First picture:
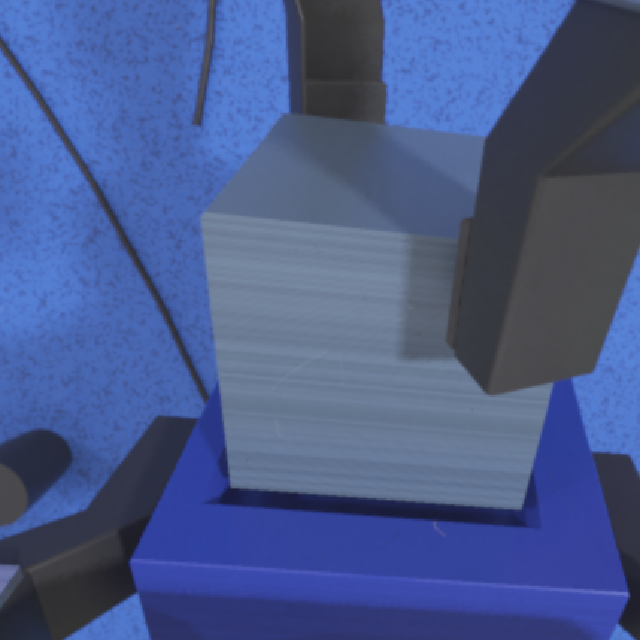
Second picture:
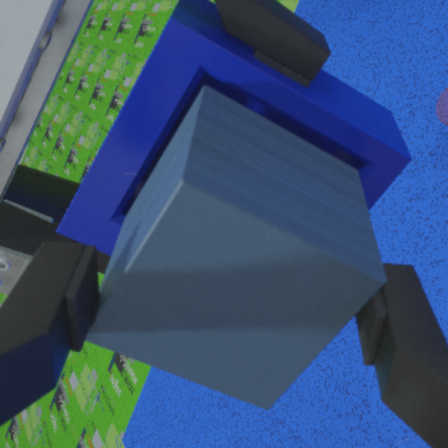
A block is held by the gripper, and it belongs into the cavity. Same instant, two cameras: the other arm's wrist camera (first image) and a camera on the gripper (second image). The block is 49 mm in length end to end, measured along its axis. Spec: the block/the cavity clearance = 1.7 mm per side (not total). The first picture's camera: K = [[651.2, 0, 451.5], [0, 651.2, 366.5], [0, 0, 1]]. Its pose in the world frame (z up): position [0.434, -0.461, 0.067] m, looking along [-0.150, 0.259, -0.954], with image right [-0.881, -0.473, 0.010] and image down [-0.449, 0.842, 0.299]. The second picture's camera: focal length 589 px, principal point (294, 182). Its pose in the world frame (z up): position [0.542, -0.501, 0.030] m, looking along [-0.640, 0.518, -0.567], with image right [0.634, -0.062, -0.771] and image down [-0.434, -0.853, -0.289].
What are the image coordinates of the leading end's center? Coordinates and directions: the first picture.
(388, 409)

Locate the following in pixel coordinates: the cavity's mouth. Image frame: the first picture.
(387, 409)

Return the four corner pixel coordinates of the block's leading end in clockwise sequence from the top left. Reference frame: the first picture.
(289, 332), (501, 352), (520, 511), (231, 489)

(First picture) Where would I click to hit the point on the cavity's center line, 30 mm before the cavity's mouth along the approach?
(397, 276)

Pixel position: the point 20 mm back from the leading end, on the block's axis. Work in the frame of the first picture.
(395, 325)

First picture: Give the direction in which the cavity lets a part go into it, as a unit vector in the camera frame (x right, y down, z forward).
[-0.11, 0.81, 0.57]

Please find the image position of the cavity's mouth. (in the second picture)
(240, 192)

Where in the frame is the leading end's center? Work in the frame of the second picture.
(239, 193)

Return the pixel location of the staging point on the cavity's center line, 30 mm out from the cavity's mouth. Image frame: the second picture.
(236, 257)

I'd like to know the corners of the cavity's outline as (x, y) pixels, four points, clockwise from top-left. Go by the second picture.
(203, 74), (366, 166), (270, 287), (119, 218)

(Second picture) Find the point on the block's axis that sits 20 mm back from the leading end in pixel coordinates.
(236, 234)

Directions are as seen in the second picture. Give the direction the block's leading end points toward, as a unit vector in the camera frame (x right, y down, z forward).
[-0.04, -0.52, 0.86]

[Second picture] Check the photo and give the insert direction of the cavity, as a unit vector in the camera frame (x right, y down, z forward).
[-0.04, -0.52, 0.86]

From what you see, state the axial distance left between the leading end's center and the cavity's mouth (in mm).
0.2

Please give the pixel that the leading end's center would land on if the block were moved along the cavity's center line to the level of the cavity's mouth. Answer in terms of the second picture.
(239, 193)

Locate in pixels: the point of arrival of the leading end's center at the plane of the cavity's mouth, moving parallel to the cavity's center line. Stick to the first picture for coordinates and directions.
(388, 410)

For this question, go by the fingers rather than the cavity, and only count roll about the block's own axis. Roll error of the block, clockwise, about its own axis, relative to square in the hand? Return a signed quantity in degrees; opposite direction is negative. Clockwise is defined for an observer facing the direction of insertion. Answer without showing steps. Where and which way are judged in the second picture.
26.3

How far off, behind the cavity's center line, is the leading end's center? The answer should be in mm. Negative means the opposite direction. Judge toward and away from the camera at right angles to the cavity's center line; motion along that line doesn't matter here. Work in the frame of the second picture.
0.2

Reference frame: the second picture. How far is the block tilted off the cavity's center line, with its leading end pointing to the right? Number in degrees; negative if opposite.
0.0

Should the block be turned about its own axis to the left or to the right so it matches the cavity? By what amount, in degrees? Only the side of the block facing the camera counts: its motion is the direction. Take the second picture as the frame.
0.0°

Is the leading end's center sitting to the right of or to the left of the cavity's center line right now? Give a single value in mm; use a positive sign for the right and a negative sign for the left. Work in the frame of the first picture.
0.3
